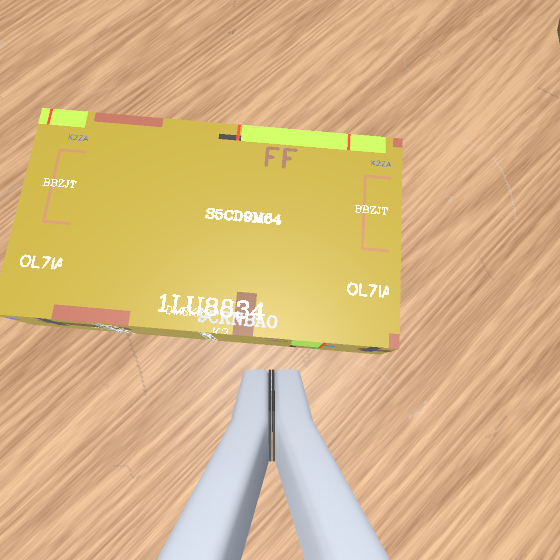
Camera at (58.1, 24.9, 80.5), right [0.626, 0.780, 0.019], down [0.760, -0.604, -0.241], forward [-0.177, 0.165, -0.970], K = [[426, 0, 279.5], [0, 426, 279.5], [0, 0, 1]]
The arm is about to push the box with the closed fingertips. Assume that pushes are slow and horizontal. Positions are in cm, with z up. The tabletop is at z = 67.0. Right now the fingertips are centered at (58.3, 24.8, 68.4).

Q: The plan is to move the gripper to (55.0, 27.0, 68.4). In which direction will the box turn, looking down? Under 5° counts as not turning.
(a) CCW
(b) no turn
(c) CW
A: a

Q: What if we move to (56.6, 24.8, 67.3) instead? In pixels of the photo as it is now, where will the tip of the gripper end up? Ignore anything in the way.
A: (238, 349)

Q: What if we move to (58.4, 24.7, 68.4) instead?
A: (272, 397)
